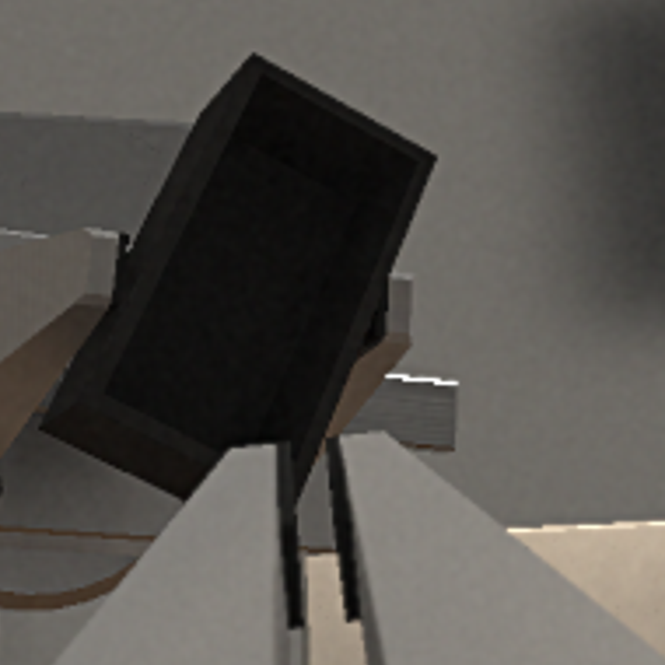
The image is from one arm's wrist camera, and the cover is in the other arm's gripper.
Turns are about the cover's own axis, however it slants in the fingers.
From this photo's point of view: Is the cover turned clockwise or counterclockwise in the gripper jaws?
clockwise
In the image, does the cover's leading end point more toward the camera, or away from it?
toward
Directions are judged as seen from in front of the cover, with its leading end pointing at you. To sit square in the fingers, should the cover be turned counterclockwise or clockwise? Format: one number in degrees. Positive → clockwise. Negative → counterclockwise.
-20
